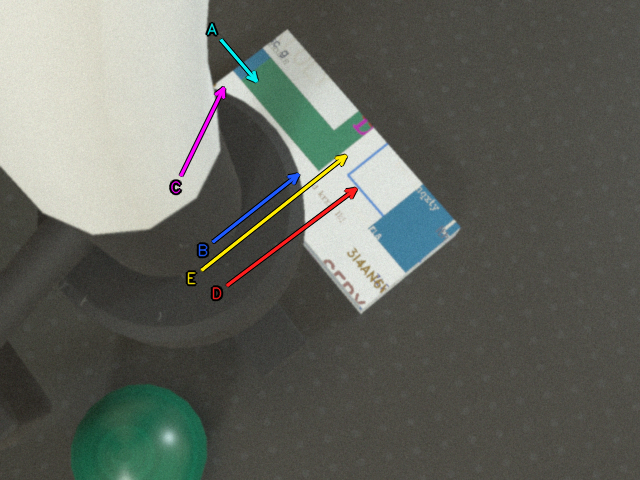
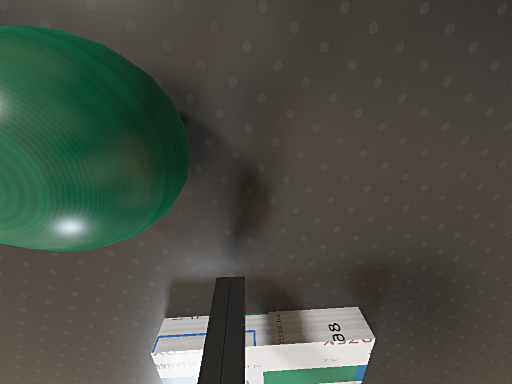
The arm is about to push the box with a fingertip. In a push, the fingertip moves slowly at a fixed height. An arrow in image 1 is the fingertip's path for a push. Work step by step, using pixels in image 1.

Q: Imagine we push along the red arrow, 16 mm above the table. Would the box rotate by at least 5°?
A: Center of mass: [323, 170]
Path: [227, 285] to [355, 189]
Looking along the push, its line passes 18 mm right of the center of mass.
Pushing on the right turns it counterclockwise.
Answer: Yes
